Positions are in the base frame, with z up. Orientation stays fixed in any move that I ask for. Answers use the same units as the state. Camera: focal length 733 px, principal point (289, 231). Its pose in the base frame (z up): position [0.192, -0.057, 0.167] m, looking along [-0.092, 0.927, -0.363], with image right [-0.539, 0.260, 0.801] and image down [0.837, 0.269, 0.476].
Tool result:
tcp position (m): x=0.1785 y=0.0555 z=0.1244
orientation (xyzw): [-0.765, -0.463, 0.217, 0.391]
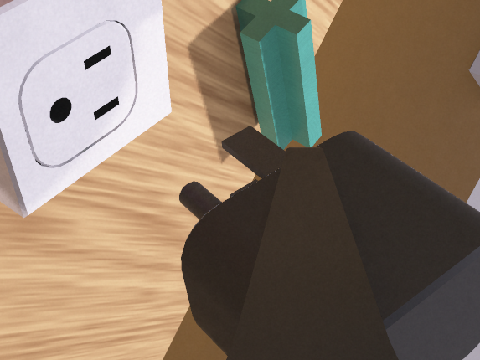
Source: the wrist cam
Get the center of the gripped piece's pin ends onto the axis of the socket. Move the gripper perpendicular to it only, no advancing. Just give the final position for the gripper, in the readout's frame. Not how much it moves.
x=0.1777 y=0.0582 z=0.1244
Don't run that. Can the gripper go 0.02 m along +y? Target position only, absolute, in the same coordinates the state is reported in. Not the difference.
x=0.1785 y=0.0755 z=0.1244
